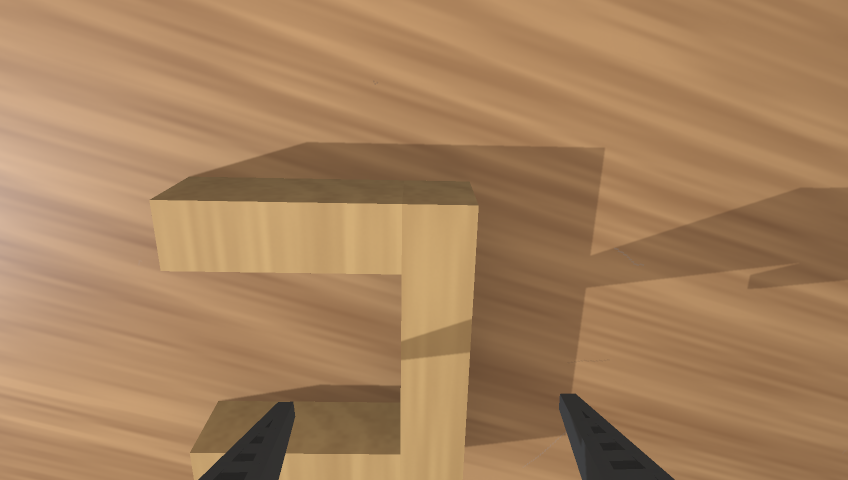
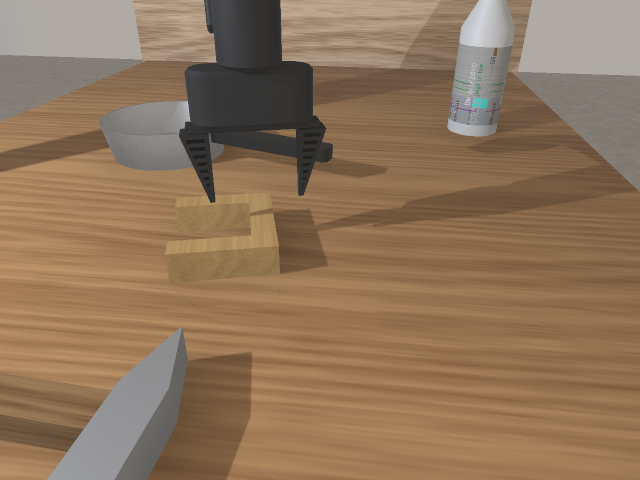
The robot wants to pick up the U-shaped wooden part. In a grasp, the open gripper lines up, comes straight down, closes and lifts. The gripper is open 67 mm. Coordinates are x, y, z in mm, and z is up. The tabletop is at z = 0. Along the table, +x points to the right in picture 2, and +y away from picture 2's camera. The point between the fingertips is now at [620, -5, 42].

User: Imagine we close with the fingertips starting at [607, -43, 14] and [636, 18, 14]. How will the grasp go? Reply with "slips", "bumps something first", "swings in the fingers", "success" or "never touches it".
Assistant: bumps something first
